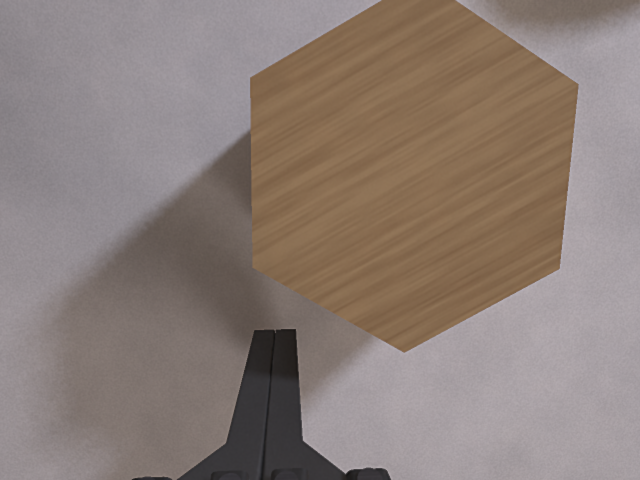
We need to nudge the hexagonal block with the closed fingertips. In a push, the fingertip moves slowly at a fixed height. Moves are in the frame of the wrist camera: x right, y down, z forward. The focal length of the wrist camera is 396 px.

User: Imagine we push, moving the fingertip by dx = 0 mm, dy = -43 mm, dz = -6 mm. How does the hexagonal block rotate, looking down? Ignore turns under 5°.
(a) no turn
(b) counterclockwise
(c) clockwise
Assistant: c

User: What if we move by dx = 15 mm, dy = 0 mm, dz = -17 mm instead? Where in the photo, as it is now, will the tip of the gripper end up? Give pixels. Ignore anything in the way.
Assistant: (330, 375)

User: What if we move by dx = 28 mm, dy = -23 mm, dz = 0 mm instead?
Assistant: (373, 278)

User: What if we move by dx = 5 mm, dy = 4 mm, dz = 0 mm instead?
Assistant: (295, 368)

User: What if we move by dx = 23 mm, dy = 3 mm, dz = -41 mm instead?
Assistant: (372, 434)

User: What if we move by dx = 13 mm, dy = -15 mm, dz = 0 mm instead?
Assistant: (321, 306)
